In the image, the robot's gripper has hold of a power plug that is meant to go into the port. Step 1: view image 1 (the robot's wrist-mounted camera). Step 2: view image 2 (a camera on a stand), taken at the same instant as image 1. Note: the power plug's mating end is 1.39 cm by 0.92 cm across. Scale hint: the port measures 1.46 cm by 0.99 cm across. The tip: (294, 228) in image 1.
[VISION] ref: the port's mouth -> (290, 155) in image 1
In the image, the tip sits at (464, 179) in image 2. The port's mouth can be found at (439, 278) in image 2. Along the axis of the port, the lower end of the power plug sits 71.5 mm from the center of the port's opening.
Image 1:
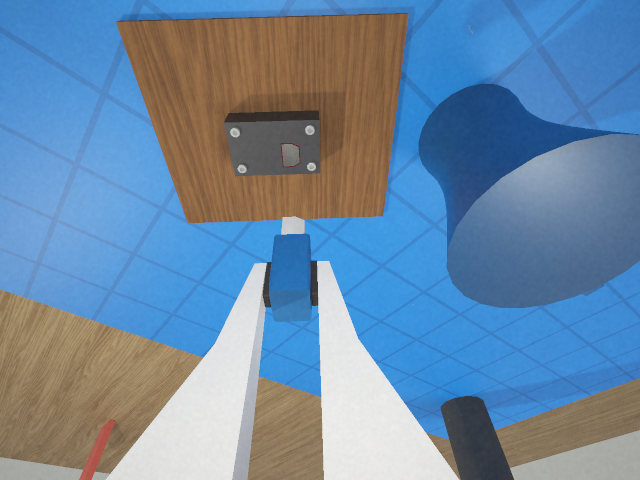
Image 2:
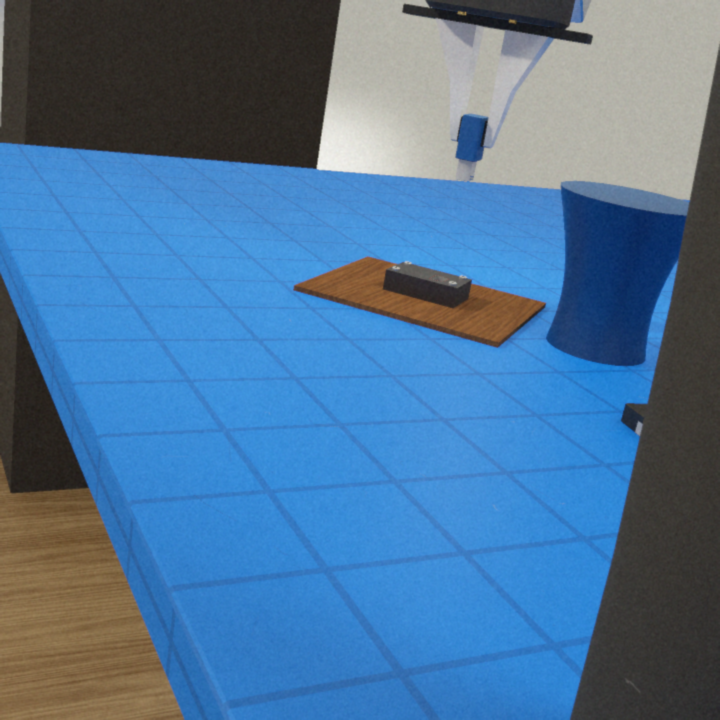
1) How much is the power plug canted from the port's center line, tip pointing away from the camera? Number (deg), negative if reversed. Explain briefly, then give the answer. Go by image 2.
If it were straight, the power plug would be seen about 82° from end-on
It's seen about 81° from end-on
Its tail end leans 82 - 81 = 1° toward the camera, so its tip points away from the camera
Answer: 1
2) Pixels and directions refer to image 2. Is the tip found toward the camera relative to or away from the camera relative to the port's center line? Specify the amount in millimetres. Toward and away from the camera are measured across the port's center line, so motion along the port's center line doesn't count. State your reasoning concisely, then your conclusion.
Image 2: tip at (464, 179), port at (439, 278)
Image 1: tip at (294, 228), port at (290, 155)
Let g be the gap along the axis, d the offset away from image 2's camera, and s the offset to the right in image 2
s ≈ 4.2 mm
In image 2 it looks 69.2 mm out along the axis: 0.97 g + 0.24 d = 69.2
In image 1 it looks 31.4 mm out along the axis: 0.45 g - 0.81 d - 0.38 s = 31.4
Solving: g = 71.6 mm, d = -1.0 mm
Answer: toward, 1.0 mm
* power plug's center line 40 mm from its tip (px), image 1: (291, 300)
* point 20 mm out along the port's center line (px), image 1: (289, 171)
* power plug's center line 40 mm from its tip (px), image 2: (475, 120)
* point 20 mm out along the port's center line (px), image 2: (444, 251)
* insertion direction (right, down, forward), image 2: [-0.16, 0.93, 0.33]
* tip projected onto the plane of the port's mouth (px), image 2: (445, 279)
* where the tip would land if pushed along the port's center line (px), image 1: (297, 154)
